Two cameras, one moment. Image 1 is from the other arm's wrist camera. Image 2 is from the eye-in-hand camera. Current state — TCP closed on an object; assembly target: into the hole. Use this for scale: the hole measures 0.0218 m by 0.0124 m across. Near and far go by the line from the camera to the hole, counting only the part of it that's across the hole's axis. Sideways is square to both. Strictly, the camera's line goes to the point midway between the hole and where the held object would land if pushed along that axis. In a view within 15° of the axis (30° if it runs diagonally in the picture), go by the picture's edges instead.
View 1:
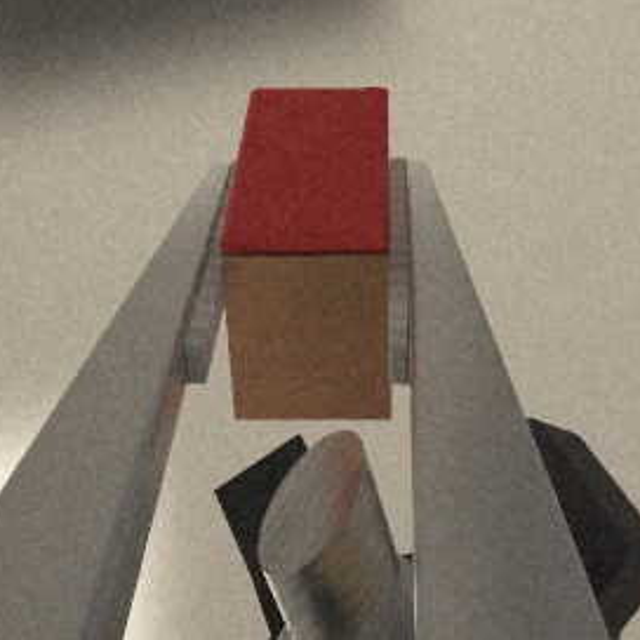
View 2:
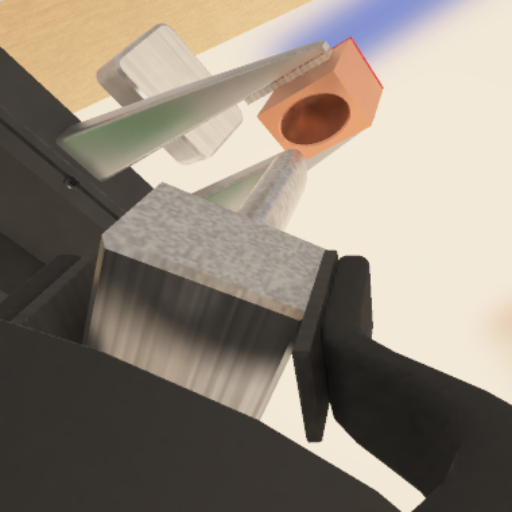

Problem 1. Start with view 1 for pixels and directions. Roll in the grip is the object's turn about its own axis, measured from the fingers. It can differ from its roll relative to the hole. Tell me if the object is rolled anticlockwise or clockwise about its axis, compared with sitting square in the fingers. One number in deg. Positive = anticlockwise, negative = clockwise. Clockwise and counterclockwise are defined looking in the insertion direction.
-26

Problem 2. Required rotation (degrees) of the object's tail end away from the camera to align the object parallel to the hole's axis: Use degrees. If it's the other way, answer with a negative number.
-10

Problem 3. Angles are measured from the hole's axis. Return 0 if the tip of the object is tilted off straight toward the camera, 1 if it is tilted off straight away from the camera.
0

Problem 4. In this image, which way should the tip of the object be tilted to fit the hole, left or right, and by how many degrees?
Right, 9 degrees

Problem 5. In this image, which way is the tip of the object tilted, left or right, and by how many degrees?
Left, 9 degrees

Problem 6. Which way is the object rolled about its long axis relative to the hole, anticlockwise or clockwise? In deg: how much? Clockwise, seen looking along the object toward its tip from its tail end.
34° anticlockwise

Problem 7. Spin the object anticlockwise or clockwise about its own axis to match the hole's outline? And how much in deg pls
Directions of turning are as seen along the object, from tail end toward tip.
34° clockwise

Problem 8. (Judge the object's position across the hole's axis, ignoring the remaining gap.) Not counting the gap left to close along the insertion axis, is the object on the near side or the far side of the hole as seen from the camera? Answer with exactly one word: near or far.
near

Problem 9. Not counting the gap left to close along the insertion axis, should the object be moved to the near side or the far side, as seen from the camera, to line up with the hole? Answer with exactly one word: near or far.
far
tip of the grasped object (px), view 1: (312, 499)
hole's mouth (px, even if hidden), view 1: (320, 323)
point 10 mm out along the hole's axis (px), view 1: (324, 386)
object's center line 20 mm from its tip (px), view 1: (341, 578)
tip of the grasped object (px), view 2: (284, 184)
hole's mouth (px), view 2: (313, 121)
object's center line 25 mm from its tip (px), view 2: (255, 233)
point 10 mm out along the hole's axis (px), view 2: (304, 140)
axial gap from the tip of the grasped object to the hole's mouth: 25.7 mm
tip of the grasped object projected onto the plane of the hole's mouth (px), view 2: (310, 131)
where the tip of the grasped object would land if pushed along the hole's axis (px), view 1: (303, 340)

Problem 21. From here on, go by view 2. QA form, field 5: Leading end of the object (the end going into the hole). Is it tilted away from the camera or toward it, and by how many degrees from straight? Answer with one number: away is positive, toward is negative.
13°

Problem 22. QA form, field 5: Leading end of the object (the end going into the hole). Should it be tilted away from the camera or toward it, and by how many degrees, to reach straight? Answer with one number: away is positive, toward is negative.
-13°
